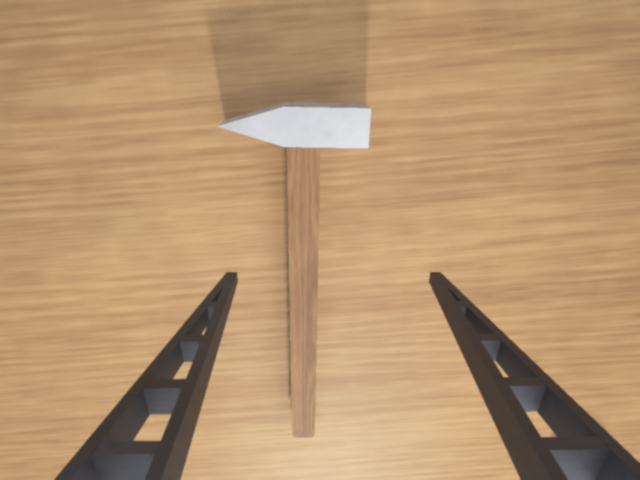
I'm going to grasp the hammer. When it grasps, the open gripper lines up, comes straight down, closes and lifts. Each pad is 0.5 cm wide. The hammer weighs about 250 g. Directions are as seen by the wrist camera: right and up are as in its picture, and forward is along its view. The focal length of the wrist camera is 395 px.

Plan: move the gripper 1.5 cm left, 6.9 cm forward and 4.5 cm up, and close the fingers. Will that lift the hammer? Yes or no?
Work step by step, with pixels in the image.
Open fingertips: (236, 192) and (373, 192)
Their height above the table: 0.7 cm
Way in: clear.
The fingers overlap it by 0.9 cm from their tips.
Width at the pads: 1.7 cm
Once gripped, the pads press on it head-on.
Weight: about 250 g
Center of mass: (307, 161), 2.0 cm horizontally from the middle of where it's gripped
The pads can hold that.
Answer: Yes
